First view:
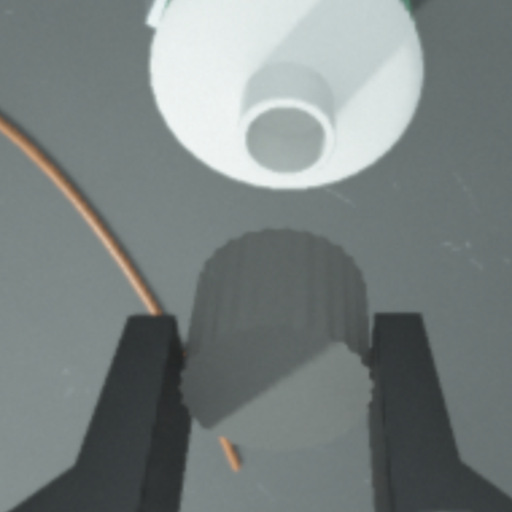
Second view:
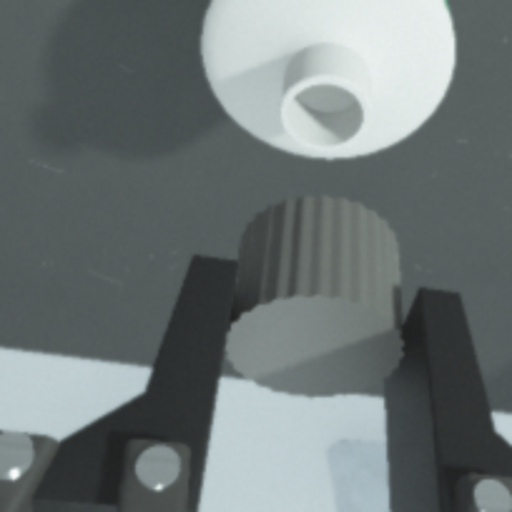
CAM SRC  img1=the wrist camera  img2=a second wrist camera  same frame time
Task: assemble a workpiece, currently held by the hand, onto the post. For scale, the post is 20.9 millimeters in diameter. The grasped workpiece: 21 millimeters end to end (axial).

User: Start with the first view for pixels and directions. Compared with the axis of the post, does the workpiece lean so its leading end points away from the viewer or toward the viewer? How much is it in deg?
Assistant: Away, 2°
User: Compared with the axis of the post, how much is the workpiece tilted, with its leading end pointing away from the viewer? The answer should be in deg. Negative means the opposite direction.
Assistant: +2
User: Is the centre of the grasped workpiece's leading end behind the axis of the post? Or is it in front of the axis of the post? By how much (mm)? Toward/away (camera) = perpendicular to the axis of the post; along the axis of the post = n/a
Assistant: Behind, 0.8 mm
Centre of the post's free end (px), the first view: x=286, y=141
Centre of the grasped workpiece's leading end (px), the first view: x=281, y=293
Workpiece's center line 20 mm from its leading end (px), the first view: x=277, y=389
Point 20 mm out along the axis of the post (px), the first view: x=284, y=201
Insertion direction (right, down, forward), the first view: [-0.02, -0.64, 0.76]
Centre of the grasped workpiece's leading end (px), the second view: x=319, y=251
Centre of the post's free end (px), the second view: x=325, y=116
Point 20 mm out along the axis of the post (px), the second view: x=322, y=172
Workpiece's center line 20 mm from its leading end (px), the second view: x=314, y=348
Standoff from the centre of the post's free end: 43.1 mm
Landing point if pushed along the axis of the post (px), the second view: x=326, y=113
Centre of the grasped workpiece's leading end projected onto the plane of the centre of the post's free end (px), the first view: x=286, y=144
